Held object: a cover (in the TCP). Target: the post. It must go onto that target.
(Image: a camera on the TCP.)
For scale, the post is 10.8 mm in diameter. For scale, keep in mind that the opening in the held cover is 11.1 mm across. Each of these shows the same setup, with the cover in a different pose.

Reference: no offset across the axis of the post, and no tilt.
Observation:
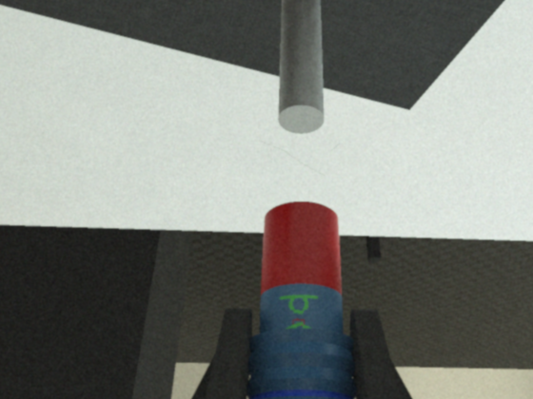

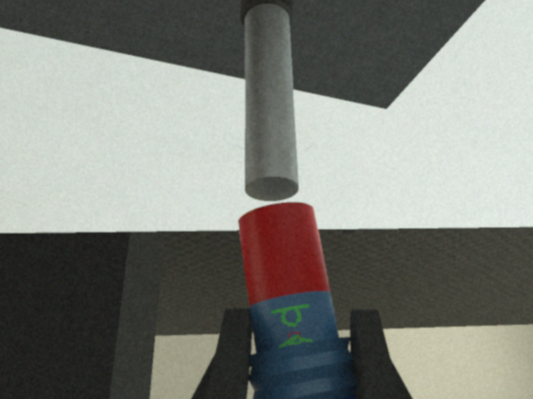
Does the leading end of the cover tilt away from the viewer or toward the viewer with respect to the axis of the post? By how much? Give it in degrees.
toward, 8.1°

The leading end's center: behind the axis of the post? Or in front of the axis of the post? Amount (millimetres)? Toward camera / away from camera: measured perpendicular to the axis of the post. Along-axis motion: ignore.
behind, 2.4 mm
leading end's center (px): x=276, y=214
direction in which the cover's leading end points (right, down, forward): [-0.17, -0.91, 0.39]

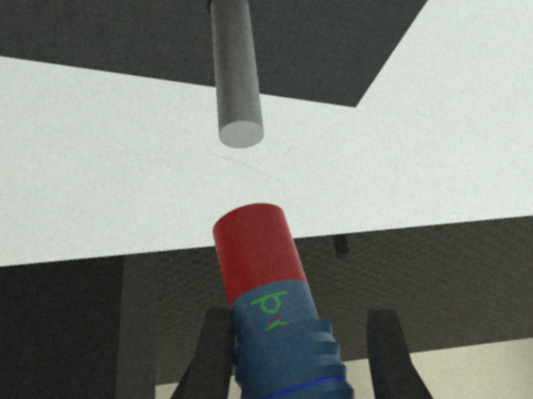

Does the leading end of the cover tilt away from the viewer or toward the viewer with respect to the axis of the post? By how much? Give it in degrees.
away, 0.7°

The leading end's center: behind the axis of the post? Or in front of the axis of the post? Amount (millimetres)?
in front, 2.9 mm
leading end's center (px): x=248, y=222
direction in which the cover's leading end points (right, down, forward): [-0.29, -0.78, 0.56]

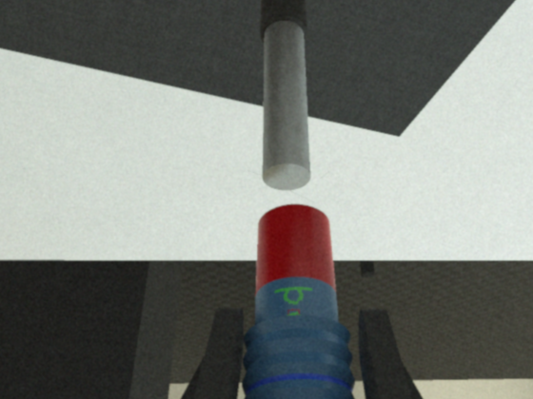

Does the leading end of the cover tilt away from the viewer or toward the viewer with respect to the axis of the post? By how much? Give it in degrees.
away, 7.6°

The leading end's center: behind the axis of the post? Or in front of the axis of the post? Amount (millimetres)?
behind, 1.0 mm
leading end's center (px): x=293, y=225
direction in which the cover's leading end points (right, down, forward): [-0.03, -0.72, 0.70]

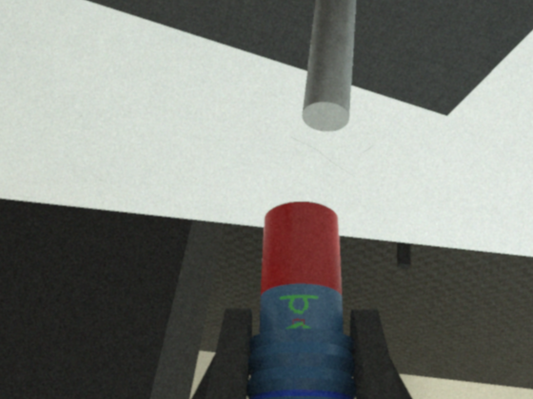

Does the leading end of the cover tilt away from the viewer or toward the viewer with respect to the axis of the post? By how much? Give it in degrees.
away, 0.4°

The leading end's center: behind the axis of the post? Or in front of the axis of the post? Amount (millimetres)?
behind, 3.4 mm
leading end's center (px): x=301, y=218
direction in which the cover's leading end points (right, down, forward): [0.01, -0.82, 0.58]
